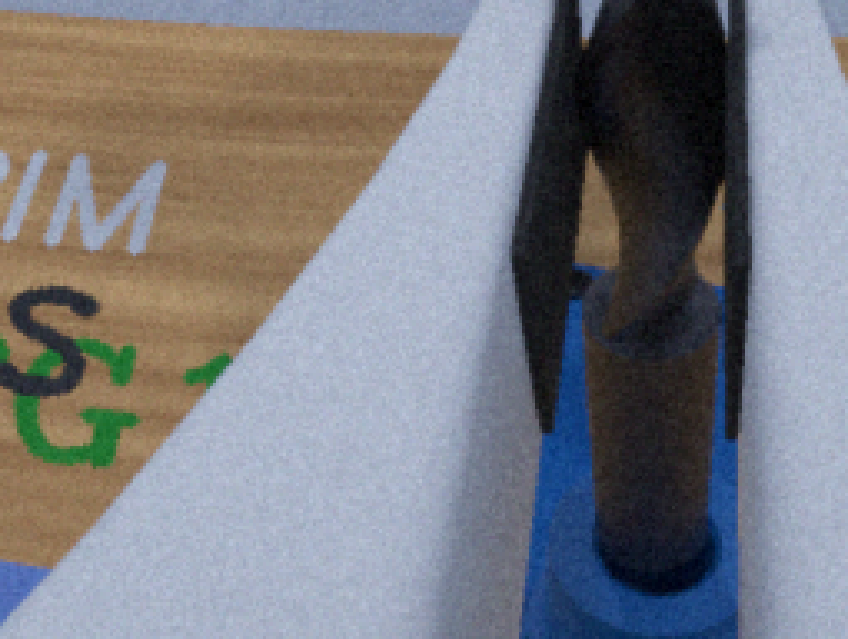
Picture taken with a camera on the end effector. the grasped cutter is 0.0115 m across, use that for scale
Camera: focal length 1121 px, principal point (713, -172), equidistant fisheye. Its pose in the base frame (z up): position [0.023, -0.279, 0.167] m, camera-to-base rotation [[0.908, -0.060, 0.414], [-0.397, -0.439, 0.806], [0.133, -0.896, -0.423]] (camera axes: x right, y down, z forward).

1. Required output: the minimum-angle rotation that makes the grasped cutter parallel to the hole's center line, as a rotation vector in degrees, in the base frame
[4, 5, 0]

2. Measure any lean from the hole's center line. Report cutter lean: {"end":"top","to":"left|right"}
{"end":"top","to":"left"}

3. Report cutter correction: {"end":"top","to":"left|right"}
{"end":"top","to":"right"}

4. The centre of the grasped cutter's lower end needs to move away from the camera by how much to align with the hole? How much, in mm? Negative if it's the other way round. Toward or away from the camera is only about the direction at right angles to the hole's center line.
-1

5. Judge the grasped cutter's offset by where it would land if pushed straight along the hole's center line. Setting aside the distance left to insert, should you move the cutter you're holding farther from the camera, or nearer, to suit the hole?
Nearer

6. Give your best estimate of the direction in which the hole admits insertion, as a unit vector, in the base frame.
[0.00, 0.00, -1.00]
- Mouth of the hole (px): (657, 542)
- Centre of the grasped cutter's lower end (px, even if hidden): (652, 531)
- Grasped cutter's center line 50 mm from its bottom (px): (651, 196)
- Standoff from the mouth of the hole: 1 mm
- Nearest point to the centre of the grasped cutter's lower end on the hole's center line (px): (657, 540)
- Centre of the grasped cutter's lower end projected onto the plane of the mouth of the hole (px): (651, 534)
